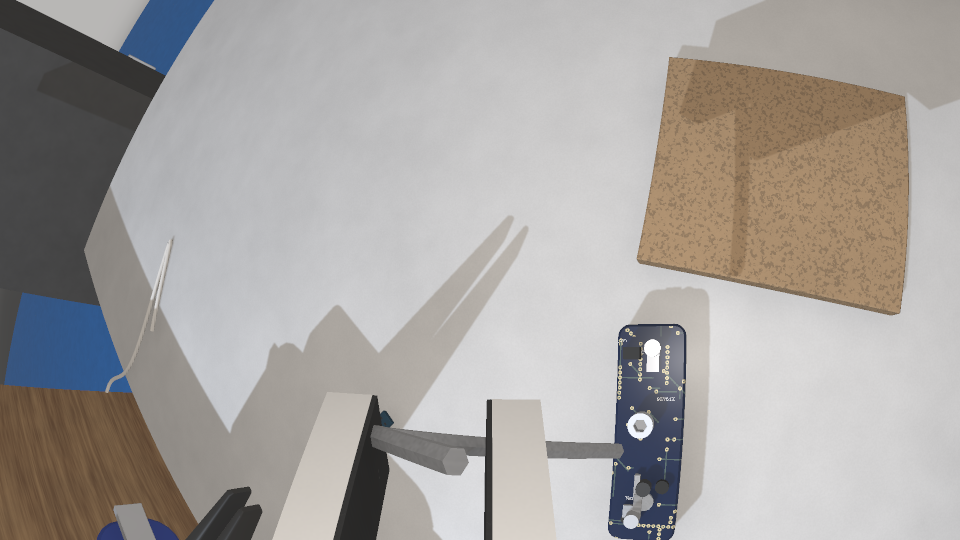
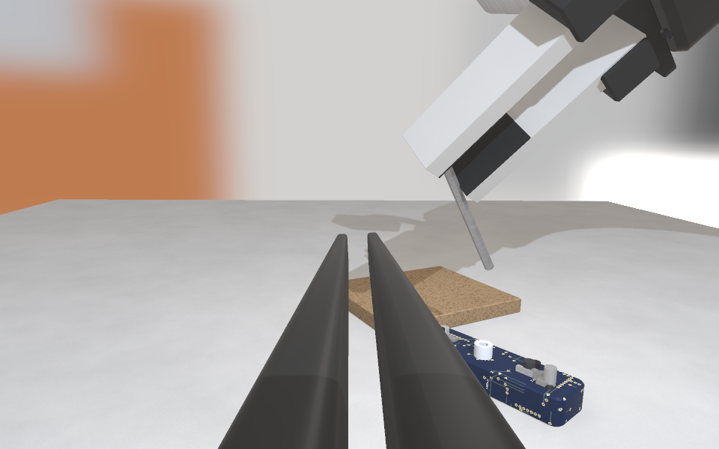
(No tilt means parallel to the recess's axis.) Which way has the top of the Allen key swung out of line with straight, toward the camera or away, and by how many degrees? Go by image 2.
Toward the camera, 21°
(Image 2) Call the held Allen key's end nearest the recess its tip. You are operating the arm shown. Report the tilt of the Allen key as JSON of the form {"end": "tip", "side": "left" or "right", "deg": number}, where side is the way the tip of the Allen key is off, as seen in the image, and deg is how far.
{"end": "tip", "side": "right", "deg": 22}
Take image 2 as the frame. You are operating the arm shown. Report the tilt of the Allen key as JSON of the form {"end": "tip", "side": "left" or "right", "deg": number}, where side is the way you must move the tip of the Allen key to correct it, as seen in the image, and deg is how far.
{"end": "tip", "side": "left", "deg": 22}
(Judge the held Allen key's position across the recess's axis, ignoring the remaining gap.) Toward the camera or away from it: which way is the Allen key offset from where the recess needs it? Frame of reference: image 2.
Toward
